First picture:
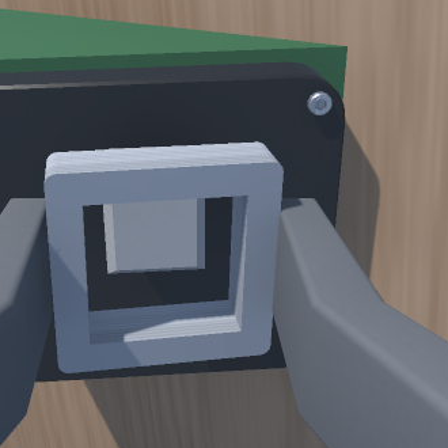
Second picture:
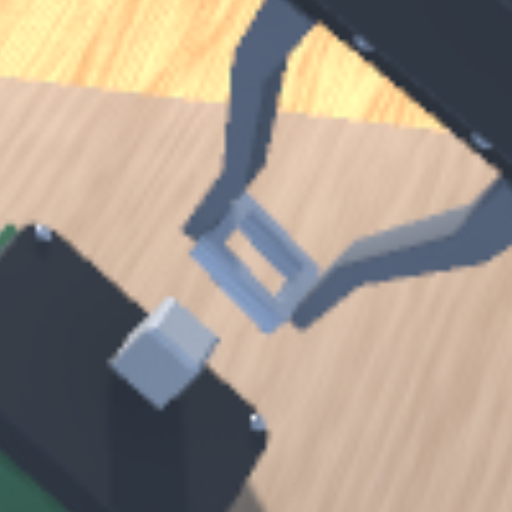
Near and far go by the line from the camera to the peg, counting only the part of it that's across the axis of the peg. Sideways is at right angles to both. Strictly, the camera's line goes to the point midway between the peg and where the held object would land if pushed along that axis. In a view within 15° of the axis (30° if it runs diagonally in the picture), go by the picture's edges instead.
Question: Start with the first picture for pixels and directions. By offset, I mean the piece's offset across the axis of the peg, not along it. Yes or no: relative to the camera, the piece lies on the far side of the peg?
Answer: No
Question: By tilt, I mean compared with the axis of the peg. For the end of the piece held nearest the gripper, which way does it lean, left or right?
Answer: right
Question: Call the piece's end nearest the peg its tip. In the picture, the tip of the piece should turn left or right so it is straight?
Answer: right
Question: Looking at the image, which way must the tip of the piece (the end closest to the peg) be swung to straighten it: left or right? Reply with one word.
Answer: right
